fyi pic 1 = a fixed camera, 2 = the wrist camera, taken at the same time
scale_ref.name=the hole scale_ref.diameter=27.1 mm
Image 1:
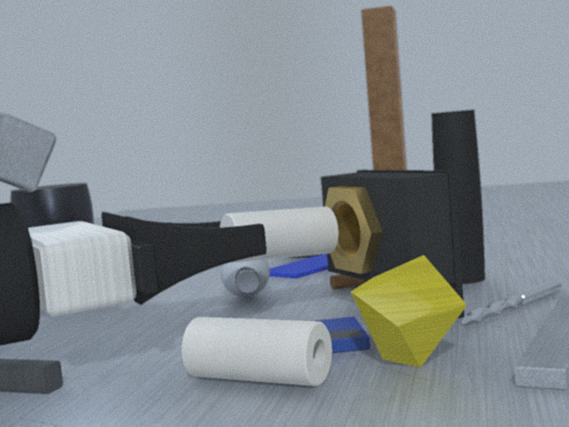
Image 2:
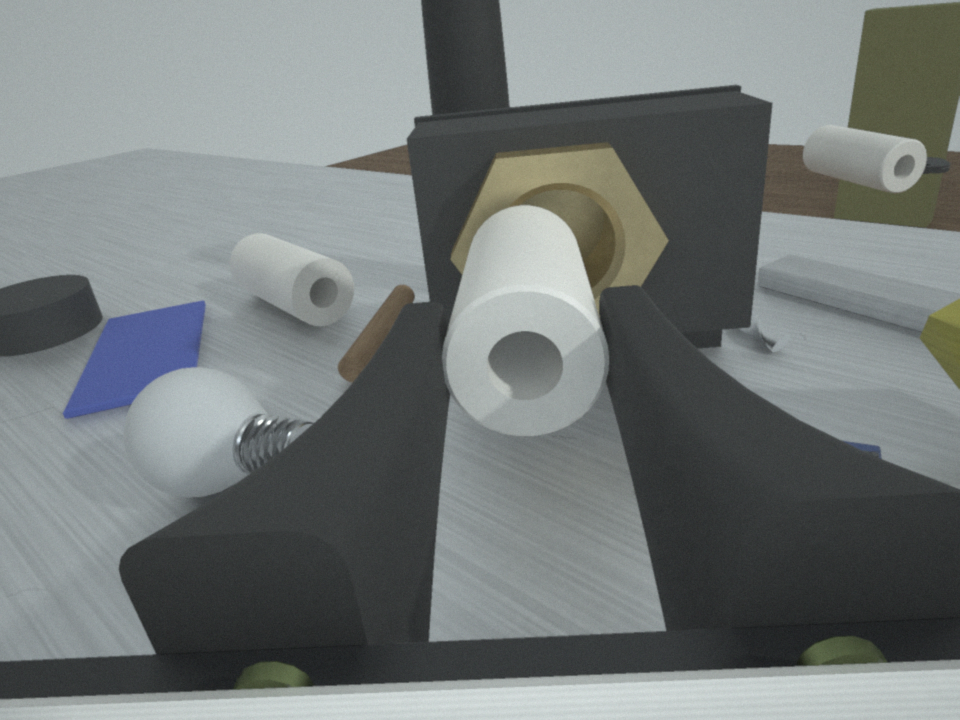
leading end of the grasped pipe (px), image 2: [523, 261]

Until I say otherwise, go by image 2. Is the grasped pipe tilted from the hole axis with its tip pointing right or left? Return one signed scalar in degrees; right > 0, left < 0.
1
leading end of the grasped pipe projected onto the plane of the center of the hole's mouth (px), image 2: [523, 252]

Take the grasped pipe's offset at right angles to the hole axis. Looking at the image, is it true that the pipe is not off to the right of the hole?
Yes

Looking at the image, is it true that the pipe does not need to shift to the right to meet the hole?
No
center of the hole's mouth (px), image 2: [558, 250]
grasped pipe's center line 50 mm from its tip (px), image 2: [524, 349]
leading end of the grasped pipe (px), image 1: [326, 229]
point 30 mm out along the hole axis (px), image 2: [570, 299]
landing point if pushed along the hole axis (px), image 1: [336, 228]
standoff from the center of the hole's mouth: 6.1 mm

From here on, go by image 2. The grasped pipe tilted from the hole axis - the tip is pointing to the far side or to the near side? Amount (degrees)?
far side, 3 degrees

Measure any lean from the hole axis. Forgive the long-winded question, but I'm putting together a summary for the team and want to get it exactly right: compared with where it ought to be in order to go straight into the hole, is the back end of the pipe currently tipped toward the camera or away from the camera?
Toward
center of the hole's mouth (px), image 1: [344, 229]
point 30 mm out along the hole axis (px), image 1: [294, 237]
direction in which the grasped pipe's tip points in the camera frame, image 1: [0.90, -0.07, 0.43]
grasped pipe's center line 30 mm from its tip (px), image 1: [275, 234]
